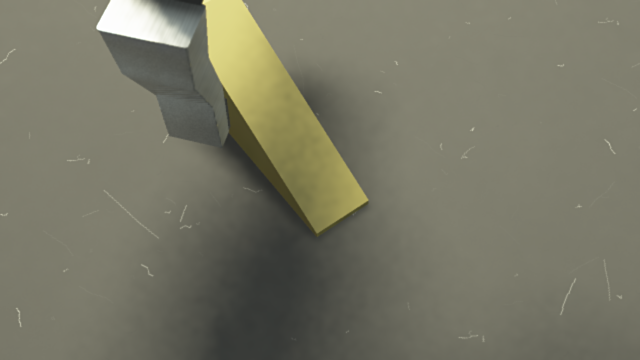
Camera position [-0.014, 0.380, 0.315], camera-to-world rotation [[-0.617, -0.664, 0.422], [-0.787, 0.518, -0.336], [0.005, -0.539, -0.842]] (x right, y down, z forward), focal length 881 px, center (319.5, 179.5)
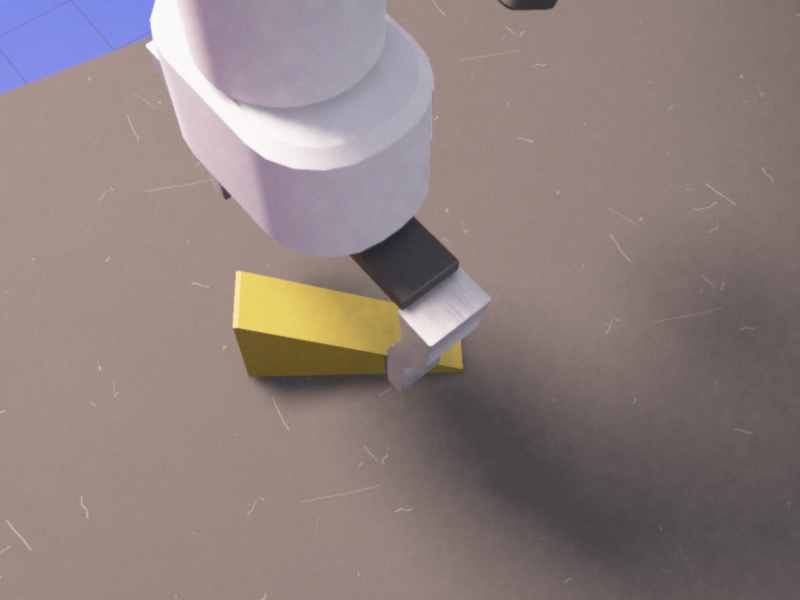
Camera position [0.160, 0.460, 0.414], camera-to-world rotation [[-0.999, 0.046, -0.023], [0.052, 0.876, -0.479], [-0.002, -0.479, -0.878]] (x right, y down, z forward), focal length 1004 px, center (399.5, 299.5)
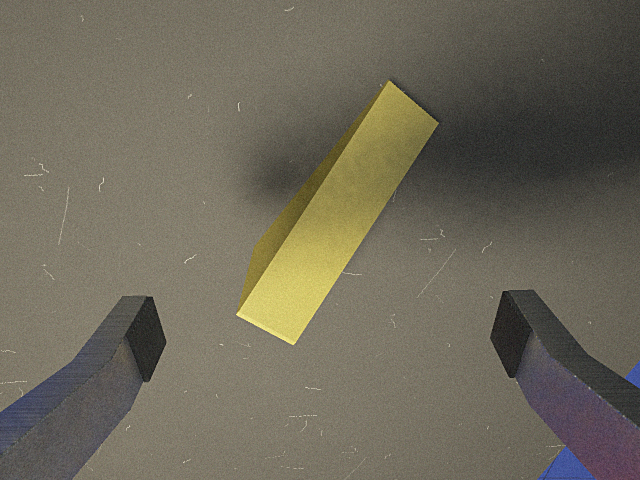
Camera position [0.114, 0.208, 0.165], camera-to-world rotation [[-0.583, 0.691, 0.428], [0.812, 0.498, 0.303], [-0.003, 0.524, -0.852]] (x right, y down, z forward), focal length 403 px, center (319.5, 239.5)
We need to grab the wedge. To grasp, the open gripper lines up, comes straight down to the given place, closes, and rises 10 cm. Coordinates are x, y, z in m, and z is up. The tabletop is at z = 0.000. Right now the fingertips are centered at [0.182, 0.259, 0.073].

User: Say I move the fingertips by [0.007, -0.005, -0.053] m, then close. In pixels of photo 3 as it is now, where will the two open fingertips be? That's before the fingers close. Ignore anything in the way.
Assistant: [184, 237] and [427, 233]

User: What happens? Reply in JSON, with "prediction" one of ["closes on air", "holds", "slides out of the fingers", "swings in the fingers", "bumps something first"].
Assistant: {"prediction": "holds"}
